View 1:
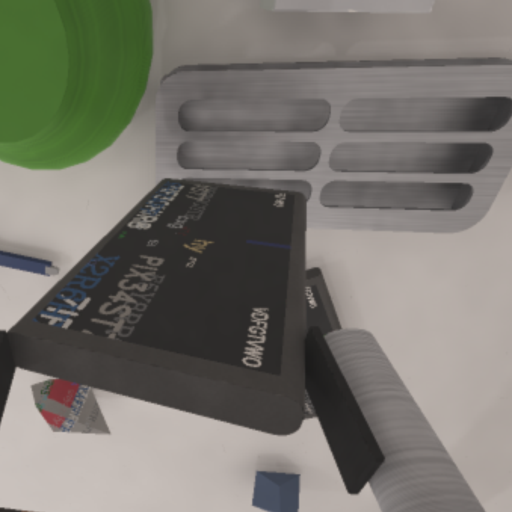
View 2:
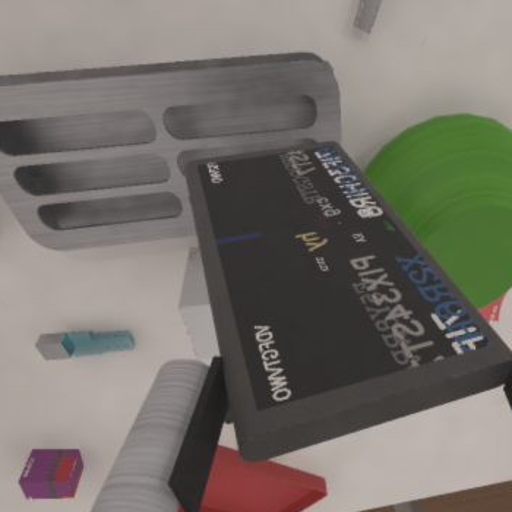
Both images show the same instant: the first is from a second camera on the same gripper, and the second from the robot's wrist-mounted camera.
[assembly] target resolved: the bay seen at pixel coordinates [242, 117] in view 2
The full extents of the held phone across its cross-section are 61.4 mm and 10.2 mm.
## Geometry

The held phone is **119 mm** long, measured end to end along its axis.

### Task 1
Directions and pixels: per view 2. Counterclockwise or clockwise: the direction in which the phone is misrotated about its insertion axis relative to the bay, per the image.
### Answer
clockwise
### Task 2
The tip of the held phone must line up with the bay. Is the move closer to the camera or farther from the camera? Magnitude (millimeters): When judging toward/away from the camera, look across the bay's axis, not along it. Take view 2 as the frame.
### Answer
closer, 7.4 mm
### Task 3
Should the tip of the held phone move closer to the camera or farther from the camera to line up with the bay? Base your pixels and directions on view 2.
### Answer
closer
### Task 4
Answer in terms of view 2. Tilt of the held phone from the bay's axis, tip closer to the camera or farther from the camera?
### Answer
closer
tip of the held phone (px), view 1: [228, 196]
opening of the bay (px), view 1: [241, 192]
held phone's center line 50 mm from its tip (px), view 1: [205, 243]
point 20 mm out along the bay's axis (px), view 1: [243, 208]
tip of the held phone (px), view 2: [266, 163]
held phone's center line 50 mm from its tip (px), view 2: [300, 230]
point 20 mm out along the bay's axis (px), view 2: [241, 132]
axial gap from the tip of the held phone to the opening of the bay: 29.4 mm
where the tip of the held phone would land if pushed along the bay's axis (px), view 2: [264, 138]
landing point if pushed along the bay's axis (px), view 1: [227, 173]
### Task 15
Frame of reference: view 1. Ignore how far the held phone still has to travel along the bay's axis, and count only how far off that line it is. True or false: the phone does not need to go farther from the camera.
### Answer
False
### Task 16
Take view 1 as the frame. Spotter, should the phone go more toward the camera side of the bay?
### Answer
No
